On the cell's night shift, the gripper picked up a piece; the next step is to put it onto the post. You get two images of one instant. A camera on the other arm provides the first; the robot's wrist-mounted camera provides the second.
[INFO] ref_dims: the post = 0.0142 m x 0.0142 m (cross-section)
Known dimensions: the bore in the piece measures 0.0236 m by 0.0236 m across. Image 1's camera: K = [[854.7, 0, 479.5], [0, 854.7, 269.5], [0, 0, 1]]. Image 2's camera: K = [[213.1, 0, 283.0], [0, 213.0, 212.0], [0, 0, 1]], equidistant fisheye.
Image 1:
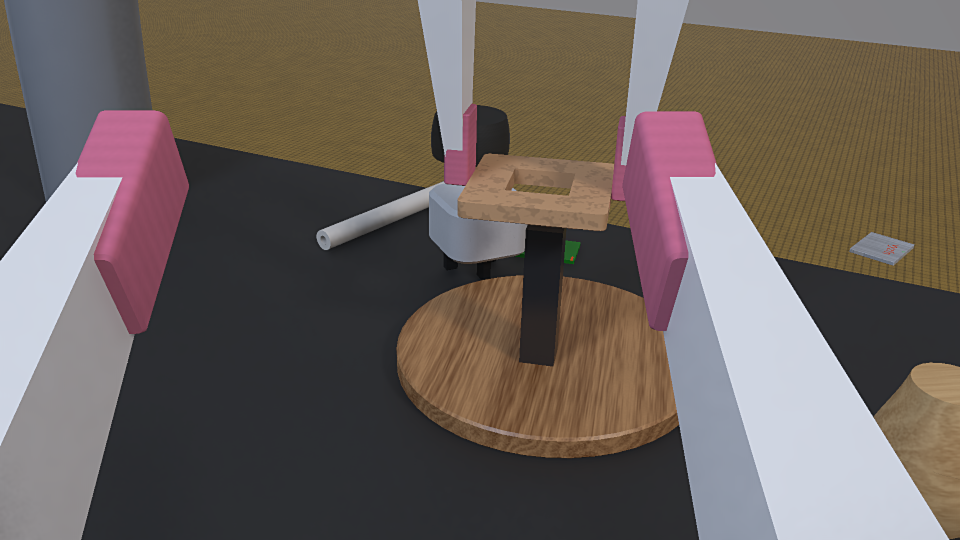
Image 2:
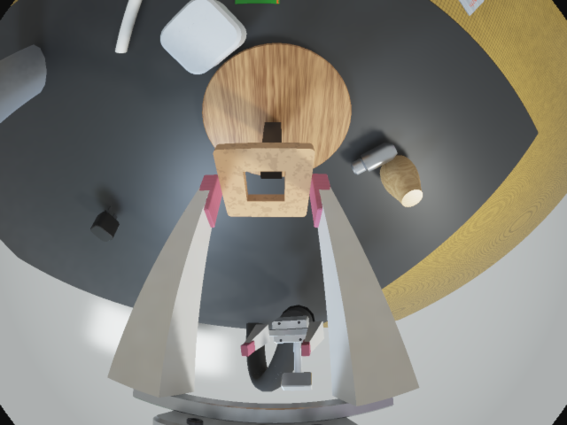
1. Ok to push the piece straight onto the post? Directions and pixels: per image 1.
Yes. It's lined up and straight, so guide it straight on.

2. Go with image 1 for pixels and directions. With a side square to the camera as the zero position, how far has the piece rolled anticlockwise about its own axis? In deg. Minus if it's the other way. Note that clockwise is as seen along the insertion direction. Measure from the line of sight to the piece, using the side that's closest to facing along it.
-7

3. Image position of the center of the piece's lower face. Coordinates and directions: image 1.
(540, 197)

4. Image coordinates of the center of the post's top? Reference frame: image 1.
(546, 224)

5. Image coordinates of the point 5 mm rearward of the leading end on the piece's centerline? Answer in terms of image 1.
(540, 184)

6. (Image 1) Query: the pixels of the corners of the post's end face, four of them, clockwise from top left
(531, 215), (567, 218), (563, 233), (525, 229)

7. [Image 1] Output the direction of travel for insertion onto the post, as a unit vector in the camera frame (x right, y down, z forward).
[-0.02, 0.89, 0.45]

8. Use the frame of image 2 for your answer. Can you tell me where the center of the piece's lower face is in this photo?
(265, 180)

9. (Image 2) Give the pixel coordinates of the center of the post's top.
(271, 170)

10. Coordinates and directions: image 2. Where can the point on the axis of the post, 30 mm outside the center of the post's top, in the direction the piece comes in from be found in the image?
(269, 203)

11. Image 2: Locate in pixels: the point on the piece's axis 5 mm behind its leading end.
(265, 185)

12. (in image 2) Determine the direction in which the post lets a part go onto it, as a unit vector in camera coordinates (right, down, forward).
[-0.02, -0.75, 0.66]

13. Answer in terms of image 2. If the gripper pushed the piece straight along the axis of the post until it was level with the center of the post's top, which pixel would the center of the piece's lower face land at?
(266, 169)

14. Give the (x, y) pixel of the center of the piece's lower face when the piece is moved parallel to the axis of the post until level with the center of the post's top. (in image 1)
(538, 222)

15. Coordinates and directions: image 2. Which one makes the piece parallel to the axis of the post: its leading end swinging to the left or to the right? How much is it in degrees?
0 degrees
